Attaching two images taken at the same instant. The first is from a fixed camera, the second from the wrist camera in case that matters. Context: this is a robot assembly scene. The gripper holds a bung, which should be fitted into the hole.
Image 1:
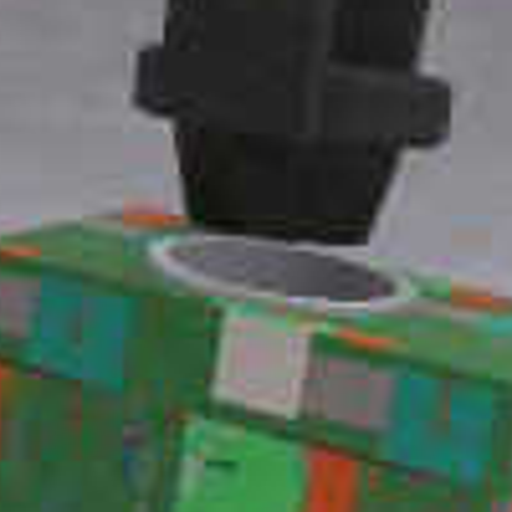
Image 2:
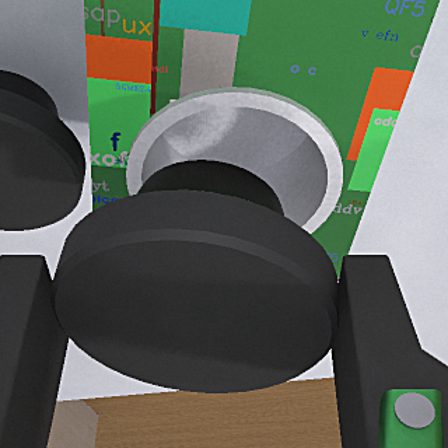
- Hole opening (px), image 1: [283, 270]
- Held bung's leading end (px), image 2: [209, 213]
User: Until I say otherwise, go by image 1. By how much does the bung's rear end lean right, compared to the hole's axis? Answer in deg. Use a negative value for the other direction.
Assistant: -3
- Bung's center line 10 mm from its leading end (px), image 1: [285, 159]
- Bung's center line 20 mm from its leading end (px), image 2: [195, 311]
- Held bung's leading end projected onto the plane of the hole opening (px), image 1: [272, 261]
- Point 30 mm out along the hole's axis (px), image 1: [319, 53]
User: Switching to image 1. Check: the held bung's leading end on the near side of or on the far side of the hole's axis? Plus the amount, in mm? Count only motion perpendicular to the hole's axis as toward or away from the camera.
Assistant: Far side, 4.8 mm
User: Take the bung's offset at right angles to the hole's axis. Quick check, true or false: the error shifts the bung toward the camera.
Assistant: False
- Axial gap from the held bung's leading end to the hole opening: 4.2 mm
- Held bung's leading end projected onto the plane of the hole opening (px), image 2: [210, 196]
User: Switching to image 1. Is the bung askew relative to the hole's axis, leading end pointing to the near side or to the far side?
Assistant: Near side
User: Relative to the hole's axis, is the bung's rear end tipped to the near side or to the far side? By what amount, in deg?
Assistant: Far side, 6 deg
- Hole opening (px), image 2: [234, 184]
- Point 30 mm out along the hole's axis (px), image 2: [234, 325]
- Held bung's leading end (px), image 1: [277, 231]
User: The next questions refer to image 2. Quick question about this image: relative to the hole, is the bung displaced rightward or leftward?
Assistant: It's displaced leftward.
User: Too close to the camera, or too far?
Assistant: Too far.
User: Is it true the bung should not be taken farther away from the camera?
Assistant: Yes
